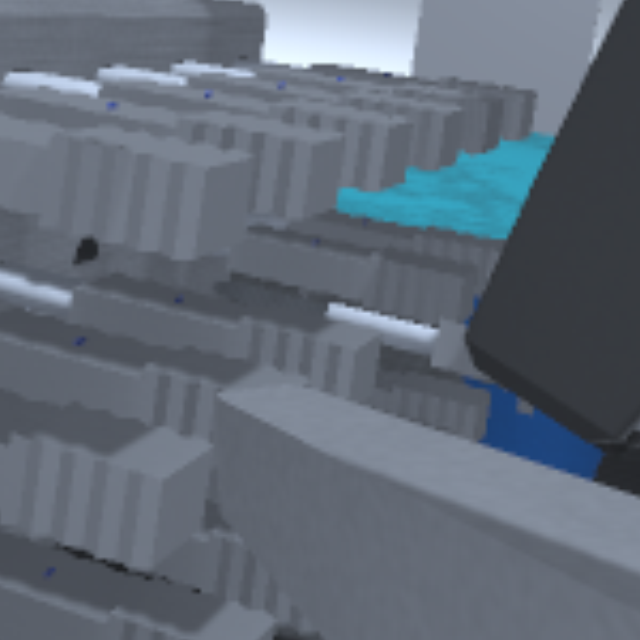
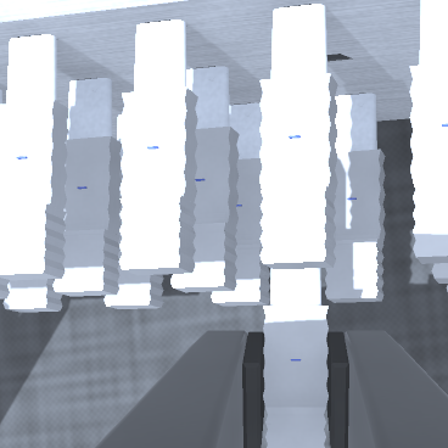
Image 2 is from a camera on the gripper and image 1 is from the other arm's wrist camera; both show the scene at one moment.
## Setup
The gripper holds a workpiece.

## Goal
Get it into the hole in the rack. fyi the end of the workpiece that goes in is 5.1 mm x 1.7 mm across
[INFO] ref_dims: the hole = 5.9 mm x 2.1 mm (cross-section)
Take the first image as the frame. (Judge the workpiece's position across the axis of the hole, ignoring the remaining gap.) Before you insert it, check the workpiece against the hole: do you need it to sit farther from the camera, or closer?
Farther
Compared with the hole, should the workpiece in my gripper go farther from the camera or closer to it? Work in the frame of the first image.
It should go farther from the camera.
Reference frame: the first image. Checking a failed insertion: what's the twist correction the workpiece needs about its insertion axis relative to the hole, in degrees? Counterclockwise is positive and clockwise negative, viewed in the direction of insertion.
15°
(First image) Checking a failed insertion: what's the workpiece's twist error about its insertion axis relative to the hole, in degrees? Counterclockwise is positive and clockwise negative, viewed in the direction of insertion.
-15°
